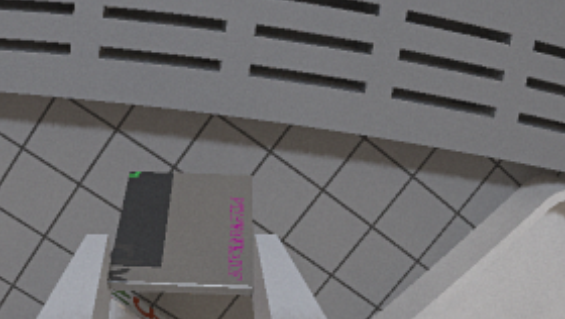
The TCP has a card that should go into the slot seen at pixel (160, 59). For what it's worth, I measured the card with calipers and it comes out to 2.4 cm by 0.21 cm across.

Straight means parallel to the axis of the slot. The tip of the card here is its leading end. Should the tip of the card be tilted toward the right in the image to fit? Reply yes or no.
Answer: no
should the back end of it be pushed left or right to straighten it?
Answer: right
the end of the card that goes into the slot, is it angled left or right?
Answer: right
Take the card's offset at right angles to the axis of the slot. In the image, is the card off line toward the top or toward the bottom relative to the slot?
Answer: Toward the bottom
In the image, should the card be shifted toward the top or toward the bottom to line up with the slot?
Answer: Toward the top
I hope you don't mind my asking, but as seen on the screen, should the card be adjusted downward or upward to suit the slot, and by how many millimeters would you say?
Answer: Upward, 22 mm
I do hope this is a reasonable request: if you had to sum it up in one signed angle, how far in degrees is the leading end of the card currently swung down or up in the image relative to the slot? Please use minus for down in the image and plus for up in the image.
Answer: +18°
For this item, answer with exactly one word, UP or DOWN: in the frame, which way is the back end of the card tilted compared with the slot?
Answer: DOWN
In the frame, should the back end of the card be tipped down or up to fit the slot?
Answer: up
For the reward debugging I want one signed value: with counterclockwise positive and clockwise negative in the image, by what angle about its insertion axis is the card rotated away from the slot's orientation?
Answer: 7°
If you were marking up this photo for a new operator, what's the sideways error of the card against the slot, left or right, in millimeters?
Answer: Right, 6 mm
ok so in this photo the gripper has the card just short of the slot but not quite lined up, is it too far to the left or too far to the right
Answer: too far to the right
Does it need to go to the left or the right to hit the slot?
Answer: left
